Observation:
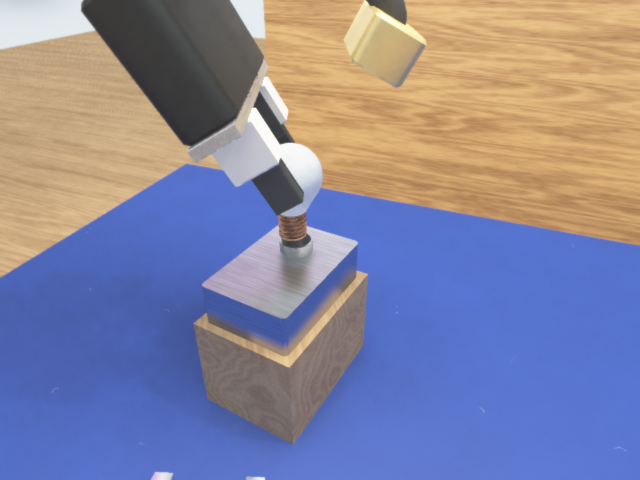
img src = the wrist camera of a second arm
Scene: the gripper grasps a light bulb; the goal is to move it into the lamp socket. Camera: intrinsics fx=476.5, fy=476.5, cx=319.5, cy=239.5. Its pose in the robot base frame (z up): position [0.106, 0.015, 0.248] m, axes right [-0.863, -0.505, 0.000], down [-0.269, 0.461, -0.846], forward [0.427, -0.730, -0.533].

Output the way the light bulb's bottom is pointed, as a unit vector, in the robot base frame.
[0.00, -0.01, -1.00]

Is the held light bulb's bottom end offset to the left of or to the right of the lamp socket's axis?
left

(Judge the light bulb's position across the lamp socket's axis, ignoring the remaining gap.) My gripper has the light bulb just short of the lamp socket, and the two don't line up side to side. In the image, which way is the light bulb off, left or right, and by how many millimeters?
Left, 1.9 mm

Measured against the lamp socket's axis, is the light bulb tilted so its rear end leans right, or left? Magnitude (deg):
0°

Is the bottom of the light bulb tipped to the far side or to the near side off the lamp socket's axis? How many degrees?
far side, 1°

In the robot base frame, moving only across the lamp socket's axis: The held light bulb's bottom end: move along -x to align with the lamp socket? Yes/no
yes
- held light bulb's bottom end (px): (292, 234)
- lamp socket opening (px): (296, 239)
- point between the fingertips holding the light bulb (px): (292, 185)
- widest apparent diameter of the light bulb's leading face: 26 px
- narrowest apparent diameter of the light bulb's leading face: 14 px
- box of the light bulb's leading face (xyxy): [280, 227, 305, 241]
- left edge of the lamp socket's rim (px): (281, 239)
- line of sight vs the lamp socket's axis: 58°
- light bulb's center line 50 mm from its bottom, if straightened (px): (290, 155)
